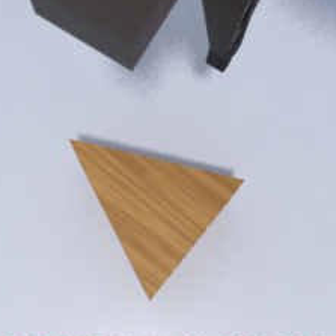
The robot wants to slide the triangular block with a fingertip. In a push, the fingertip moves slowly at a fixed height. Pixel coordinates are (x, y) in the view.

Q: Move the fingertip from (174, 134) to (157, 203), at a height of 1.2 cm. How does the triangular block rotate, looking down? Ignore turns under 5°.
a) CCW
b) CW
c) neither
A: c
